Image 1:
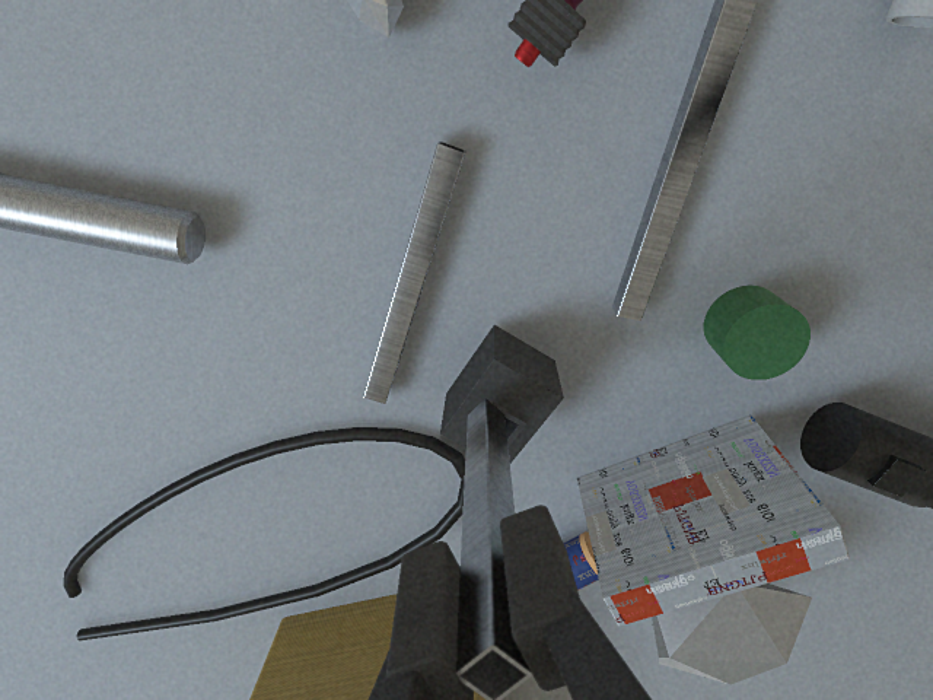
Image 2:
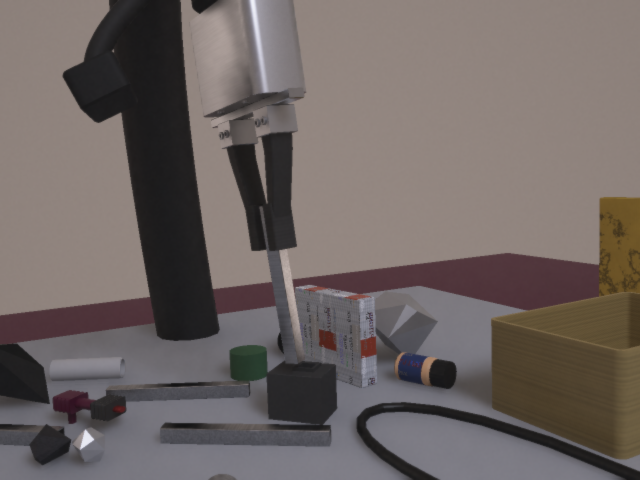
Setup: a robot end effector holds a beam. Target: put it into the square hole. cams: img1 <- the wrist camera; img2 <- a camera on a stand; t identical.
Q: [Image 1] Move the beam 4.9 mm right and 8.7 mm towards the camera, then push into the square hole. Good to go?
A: No. That move goes the wrong way. Swing the beam's back end 7° away from the camera, pivoting on its tip. Roll it 11° counterclockwise, as seen from its back end. Shift the beam 4.9 mm right and 8.7 mm away from the camera. Then slide it straight in.

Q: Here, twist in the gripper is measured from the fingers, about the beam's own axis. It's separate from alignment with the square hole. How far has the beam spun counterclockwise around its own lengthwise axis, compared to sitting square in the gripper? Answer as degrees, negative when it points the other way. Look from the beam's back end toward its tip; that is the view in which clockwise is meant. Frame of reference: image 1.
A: 24

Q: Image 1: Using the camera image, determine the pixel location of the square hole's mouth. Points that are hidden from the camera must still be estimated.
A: (499, 428)

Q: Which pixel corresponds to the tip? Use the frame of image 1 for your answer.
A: (486, 415)

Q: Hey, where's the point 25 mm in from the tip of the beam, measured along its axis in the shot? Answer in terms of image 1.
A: (487, 449)

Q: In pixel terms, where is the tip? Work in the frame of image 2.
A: (295, 361)

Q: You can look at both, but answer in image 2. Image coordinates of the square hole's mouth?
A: (306, 364)

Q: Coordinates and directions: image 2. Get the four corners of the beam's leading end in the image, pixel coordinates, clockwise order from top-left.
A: (285, 363), (293, 358), (305, 358), (297, 363)

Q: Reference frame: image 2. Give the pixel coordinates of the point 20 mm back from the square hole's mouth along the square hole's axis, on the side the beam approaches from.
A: (305, 336)

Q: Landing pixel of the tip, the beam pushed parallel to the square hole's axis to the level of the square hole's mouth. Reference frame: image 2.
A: (295, 368)

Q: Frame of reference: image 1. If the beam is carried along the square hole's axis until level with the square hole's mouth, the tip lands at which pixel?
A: (486, 408)
